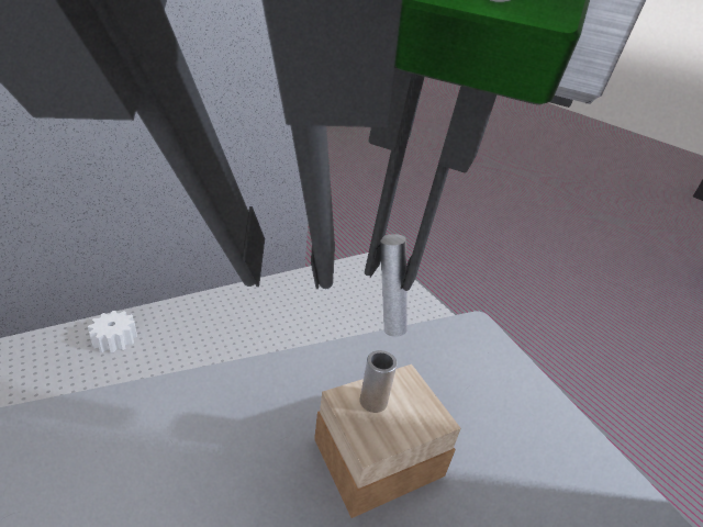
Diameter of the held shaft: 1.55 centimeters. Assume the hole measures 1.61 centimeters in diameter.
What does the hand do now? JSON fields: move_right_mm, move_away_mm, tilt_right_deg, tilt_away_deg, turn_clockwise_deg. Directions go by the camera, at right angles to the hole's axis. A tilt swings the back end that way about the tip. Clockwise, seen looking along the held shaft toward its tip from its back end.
{"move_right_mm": -4.4, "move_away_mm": 0.1, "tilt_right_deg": 11, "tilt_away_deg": -3, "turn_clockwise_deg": 0}
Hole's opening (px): [382, 360]
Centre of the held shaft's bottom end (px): [395, 329]
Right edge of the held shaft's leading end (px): [407, 330]
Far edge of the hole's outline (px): [383, 353]
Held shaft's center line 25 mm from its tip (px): [394, 298]
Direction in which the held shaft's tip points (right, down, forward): [0.07, 0.88, 0.48]
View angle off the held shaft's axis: 53°
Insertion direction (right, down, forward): [-0.11, 0.83, 0.55]
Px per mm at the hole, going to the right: 1.4
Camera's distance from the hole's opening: 32.8 cm
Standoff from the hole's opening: 31 mm
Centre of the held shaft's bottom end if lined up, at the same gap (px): [389, 327]
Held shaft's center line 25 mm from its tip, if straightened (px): [402, 300]
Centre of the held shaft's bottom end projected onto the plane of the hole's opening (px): [388, 362]
